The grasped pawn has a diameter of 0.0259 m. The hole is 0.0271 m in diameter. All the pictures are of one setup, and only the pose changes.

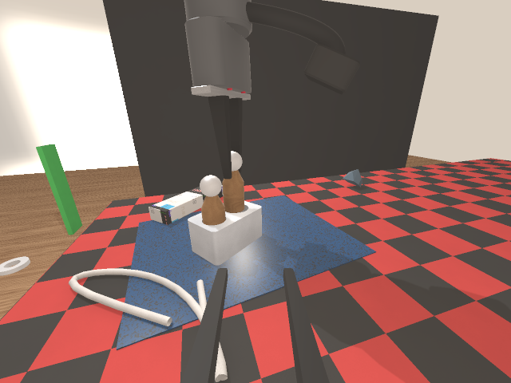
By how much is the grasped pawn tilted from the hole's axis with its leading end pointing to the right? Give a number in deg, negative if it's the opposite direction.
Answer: -1

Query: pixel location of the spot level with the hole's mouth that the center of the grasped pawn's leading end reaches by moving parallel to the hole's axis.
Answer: (234, 209)

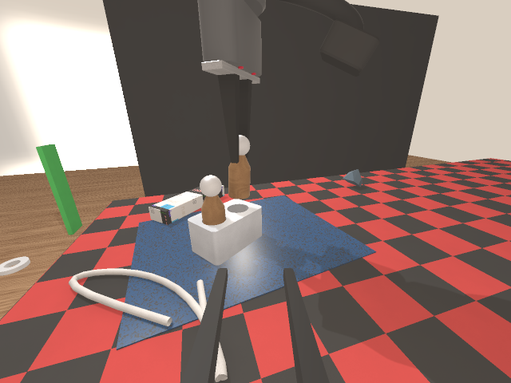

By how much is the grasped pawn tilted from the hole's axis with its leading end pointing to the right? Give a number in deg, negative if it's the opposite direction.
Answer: -4

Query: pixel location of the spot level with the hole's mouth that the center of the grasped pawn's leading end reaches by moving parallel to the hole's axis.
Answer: (239, 209)

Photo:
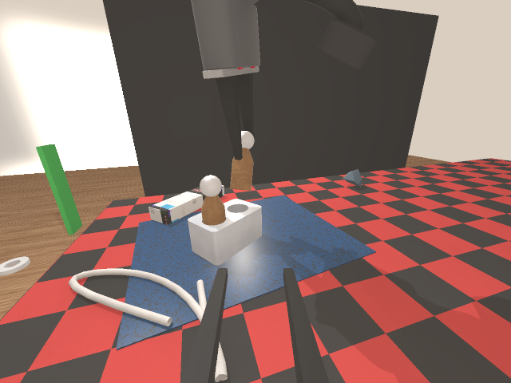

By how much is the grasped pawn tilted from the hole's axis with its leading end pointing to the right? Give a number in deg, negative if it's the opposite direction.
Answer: -8

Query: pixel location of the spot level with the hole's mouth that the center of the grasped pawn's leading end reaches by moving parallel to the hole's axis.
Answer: (241, 208)

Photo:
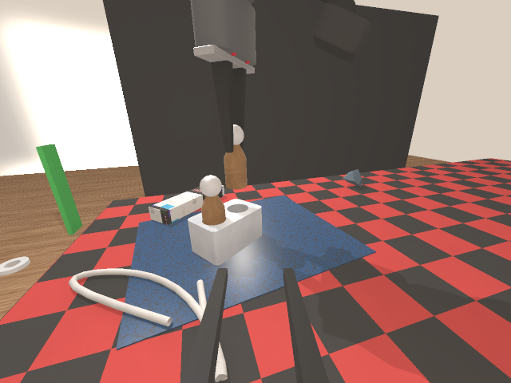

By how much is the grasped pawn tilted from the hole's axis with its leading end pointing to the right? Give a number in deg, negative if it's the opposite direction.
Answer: 0

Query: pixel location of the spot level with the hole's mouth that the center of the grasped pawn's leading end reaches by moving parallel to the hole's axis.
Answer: (237, 208)

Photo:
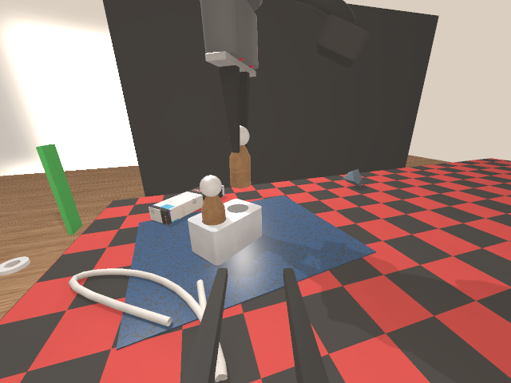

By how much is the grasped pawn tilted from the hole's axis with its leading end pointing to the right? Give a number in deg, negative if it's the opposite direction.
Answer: -1

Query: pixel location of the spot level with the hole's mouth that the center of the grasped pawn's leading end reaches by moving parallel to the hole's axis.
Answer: (241, 205)

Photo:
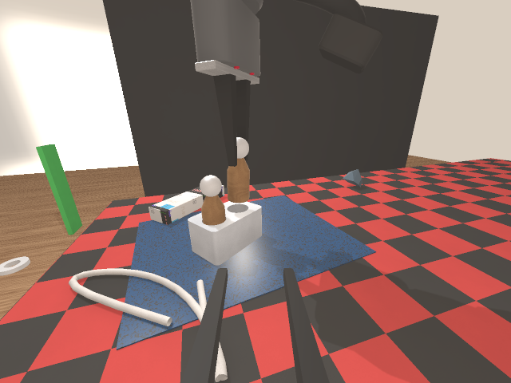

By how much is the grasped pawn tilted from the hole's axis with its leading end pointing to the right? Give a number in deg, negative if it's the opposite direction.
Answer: -3

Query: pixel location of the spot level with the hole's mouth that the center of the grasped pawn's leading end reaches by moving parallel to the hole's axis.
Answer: (239, 211)
